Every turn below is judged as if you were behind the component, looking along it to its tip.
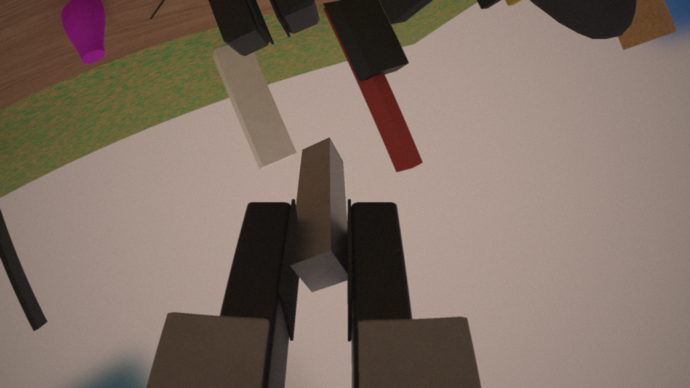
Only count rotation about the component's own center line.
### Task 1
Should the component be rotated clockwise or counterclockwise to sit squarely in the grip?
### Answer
clockwise
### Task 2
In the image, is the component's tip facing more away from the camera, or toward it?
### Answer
away
